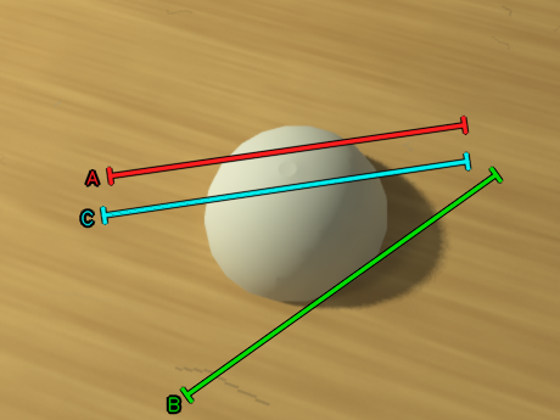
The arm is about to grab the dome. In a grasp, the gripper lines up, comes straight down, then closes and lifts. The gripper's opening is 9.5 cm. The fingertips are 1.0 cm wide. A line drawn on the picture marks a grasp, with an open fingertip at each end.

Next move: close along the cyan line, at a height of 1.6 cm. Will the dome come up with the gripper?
No.
